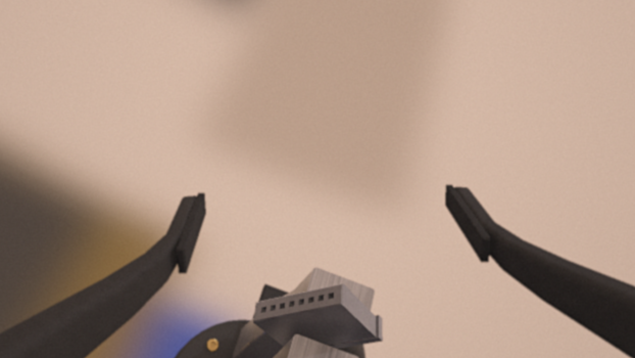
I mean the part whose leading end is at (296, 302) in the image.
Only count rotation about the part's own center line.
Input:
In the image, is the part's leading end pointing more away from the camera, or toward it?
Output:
Toward
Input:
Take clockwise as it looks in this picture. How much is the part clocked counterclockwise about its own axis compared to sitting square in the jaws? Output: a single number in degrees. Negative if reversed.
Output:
13.3
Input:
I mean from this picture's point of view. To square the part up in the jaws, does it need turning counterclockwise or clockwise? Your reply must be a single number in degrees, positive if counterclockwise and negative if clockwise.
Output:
-13.3
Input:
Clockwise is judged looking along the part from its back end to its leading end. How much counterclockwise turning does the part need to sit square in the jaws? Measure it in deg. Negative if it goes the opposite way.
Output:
13.3
